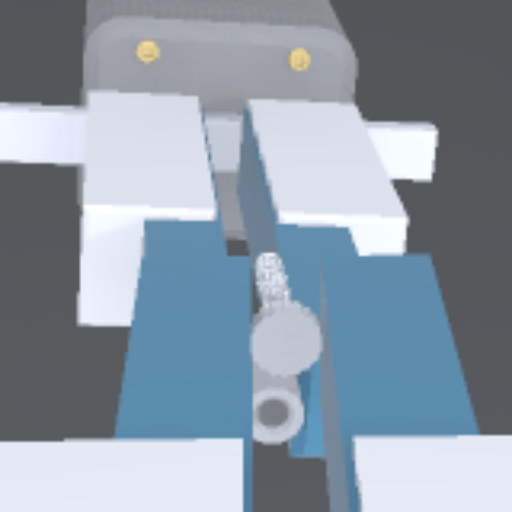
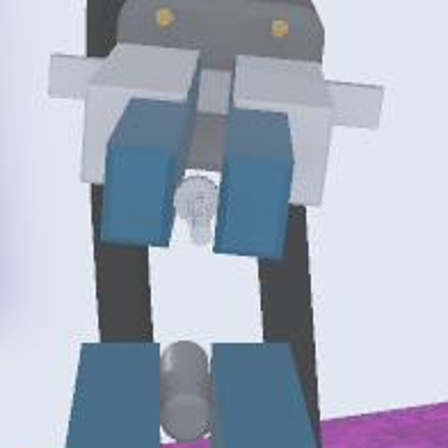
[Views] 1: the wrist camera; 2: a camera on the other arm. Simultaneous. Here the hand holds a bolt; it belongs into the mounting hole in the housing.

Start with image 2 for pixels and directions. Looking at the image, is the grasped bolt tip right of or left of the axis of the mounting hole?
Right
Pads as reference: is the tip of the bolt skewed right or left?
Right
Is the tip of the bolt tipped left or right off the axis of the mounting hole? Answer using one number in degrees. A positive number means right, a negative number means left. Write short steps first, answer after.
Tip at (200, 236)
20 mm back along its center line: (197, 204)
If it were straight, that would be at (197, 204)
The difference has a component of 0.0 px left
At about 5.06 px/mm, that's 0.0 / 5.06 = 0.0 mm
Its tail end leans asin(0.0 / 20) = 0° that way
So: 0
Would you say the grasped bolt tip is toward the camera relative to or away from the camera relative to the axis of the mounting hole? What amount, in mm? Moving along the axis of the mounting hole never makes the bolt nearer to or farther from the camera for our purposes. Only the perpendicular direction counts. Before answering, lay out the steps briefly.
Image 2: tip at (200, 236), mounting hole at (184, 363)
Image 1: tip at (268, 264), mounting hole at (273, 416)
Let g be the gap along the axis, d the offset away from image 2's camera, and s the offset to the right in image 2
s ≈ 4.8 mm
In image 2 it looks 22.8 mm out along the axis: 0.41 g - 0.91 d + 0.02 s = 22.8
In image 1 it looks -21.2 mm out along the axis: 0.49 g + 0.82 d - 0.28 s = -21.2
Solving: g = 0.7 mm, d = -24.6 mm
So: Toward, 24.6 mm
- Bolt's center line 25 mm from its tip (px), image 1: (286, 342)
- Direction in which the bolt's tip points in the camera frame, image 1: [-0.10, -0.36, 0.93]
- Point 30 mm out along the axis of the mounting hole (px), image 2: (181, 304)
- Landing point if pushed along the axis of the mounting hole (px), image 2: (200, 237)
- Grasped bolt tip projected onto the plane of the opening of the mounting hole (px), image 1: (267, 262)
